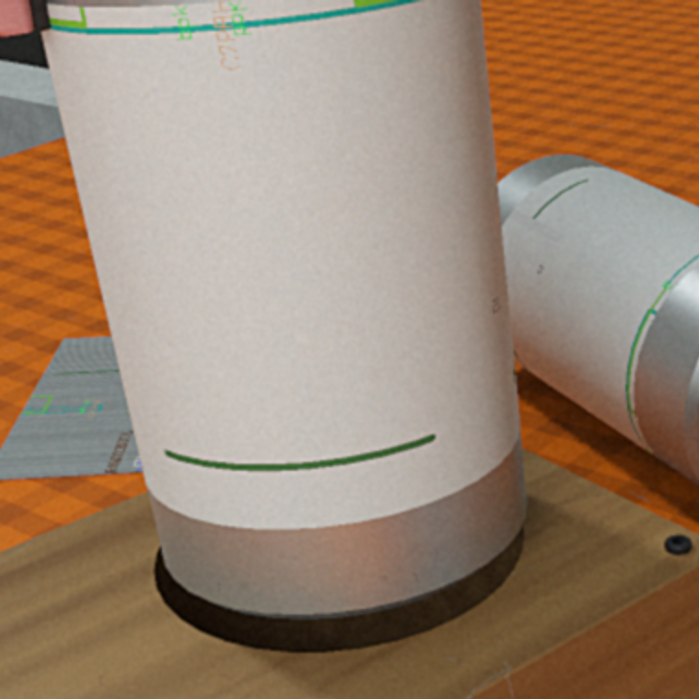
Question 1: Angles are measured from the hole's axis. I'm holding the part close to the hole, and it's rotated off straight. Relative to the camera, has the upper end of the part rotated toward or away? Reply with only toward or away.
away
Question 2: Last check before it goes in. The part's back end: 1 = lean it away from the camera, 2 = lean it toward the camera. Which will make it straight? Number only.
2
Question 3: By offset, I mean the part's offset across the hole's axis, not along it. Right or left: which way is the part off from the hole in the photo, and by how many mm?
Right, 1.4 mm
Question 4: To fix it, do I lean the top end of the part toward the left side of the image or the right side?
Right side
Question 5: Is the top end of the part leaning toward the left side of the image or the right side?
Left side
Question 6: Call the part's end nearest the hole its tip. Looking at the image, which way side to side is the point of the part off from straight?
Right
